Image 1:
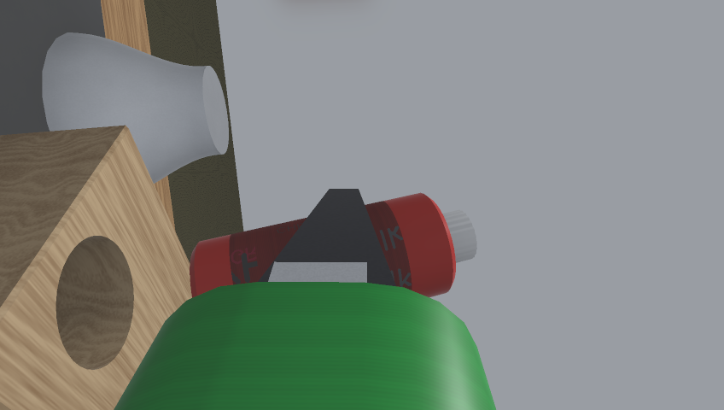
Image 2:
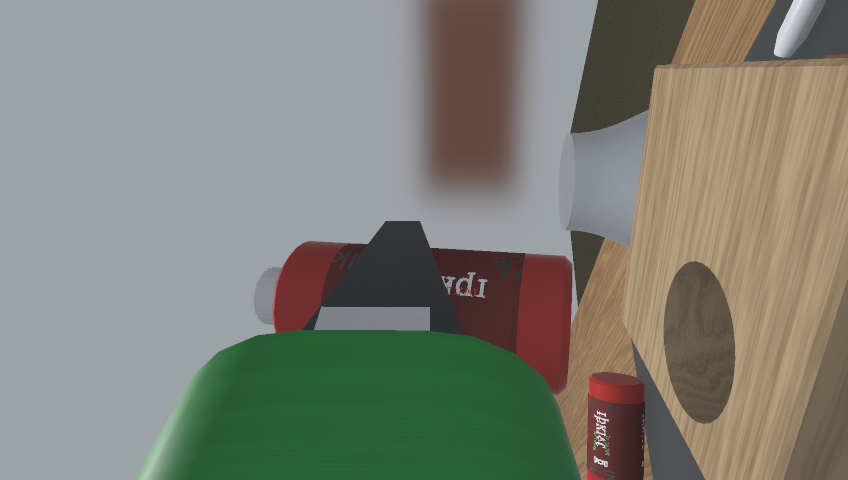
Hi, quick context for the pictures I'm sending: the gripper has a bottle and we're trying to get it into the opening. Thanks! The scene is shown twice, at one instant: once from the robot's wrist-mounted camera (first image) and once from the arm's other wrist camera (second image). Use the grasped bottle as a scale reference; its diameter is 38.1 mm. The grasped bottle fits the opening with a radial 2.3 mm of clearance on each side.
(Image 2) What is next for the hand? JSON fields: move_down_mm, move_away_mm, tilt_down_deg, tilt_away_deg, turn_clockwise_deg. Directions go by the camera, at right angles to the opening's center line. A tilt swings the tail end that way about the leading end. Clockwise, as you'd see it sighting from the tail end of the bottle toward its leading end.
{"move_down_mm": 2.3, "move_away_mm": 2.6, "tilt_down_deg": 3, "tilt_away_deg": -8, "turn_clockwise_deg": 0}
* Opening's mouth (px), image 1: (101, 300)
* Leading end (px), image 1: (206, 297)
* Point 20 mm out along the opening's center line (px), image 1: (163, 293)
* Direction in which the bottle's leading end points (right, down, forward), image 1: [-0.96, 0.21, -0.17]
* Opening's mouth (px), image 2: (693, 339)
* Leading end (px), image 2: (568, 324)
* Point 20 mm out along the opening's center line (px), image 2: (616, 335)
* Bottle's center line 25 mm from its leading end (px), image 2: (479, 315)
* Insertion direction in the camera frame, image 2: [0.99, 0.03, -0.14]
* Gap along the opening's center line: 33.2 mm
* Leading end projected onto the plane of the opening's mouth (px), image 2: (697, 331)
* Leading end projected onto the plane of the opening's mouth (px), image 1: (104, 308)
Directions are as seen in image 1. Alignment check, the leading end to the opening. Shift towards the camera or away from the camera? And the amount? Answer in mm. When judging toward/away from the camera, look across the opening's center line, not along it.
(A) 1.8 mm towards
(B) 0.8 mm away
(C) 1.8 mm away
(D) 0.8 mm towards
A
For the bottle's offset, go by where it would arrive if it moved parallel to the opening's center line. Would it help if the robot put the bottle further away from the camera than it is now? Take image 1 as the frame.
No
